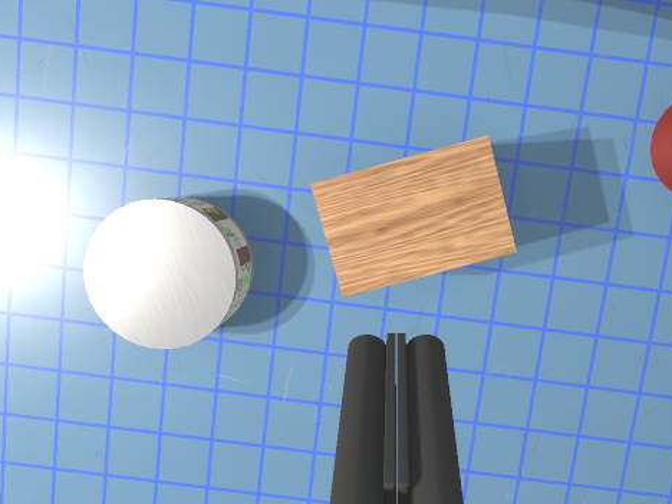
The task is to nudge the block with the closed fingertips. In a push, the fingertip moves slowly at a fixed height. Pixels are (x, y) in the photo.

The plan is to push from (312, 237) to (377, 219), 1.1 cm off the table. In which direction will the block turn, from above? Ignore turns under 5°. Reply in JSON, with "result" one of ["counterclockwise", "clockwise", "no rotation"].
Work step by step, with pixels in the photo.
In the photo, it goes mostly right.
The center of mass is at (411, 213).
The push's line passes through the center of mass.
Pushing right, through the center of mass, slides it with almost no turn.
Answer: {"result": "no rotation"}
